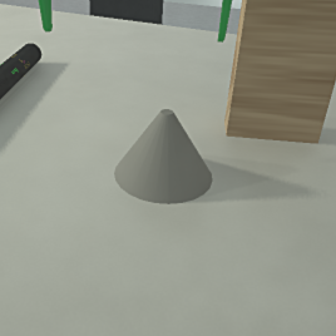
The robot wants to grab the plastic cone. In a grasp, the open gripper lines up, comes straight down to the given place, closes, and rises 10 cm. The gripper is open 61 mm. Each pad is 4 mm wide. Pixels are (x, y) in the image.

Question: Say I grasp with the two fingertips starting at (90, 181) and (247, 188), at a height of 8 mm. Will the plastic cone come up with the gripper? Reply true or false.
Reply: false
